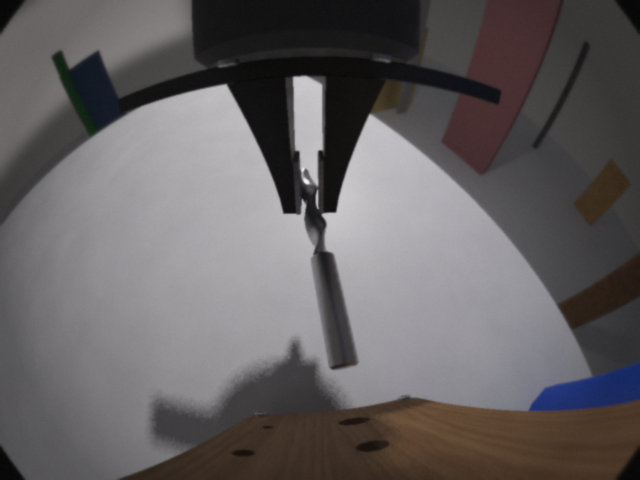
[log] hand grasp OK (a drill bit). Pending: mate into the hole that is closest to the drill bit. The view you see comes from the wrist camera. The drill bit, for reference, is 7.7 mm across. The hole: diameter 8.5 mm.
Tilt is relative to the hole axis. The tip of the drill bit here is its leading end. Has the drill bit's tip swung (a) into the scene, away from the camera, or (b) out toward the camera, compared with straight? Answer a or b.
b
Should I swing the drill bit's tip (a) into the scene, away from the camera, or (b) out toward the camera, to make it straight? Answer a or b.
a
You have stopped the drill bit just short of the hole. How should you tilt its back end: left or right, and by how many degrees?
Right, 4°
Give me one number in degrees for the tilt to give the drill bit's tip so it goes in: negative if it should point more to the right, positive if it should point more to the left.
+4°
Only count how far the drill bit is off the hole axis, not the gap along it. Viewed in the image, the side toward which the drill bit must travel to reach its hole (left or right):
Right
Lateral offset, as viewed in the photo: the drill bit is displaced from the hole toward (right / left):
Left
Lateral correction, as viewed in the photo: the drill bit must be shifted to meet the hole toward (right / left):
Right
